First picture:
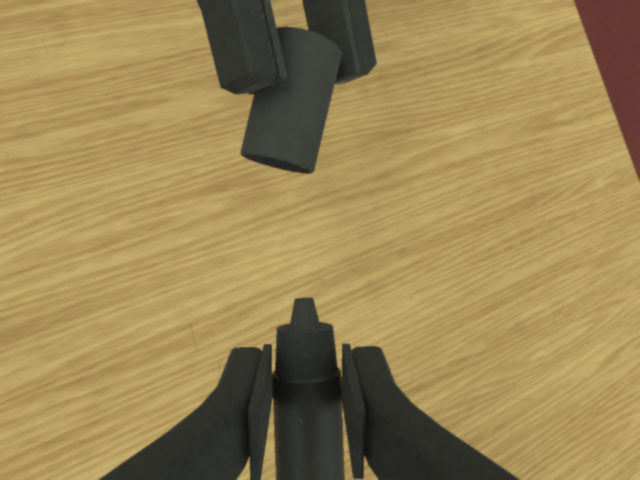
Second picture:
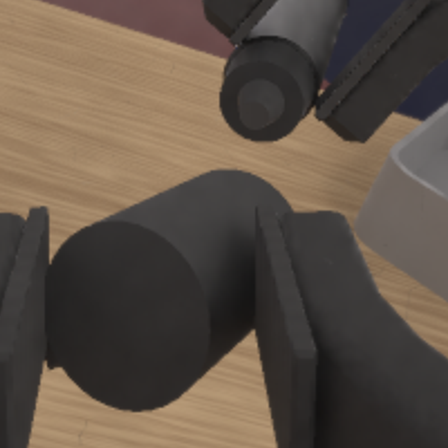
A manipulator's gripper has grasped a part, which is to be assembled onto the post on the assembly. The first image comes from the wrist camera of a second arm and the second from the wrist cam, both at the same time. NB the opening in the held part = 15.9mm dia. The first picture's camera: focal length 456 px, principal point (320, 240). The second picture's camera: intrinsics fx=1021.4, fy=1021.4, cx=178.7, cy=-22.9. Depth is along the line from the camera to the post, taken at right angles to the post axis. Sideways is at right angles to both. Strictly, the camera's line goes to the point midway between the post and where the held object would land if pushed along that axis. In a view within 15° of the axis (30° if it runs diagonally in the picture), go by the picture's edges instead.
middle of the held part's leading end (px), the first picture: (277, 164)
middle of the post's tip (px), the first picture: (303, 298)
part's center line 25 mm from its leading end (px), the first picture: (300, 62)
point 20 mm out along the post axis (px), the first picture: (300, 213)
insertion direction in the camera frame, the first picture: [0.04, 1.00, 0.01]
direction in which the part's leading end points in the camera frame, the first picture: [-0.23, 0.97, 0.01]
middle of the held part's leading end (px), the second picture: (233, 242)
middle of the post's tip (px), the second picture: (254, 115)
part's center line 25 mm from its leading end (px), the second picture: (141, 303)
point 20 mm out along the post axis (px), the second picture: (230, 163)
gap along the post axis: 32.2 mm
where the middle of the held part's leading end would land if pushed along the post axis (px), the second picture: (270, 149)
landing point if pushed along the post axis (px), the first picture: (281, 298)
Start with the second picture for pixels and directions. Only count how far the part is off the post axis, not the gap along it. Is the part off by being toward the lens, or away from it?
Away from the lens, 3.9 mm.
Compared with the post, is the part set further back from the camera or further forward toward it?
Further back
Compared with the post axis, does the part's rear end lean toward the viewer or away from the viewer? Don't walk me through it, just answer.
toward
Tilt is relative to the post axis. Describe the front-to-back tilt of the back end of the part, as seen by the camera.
Leaning toward the camera
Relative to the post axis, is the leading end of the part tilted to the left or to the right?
right
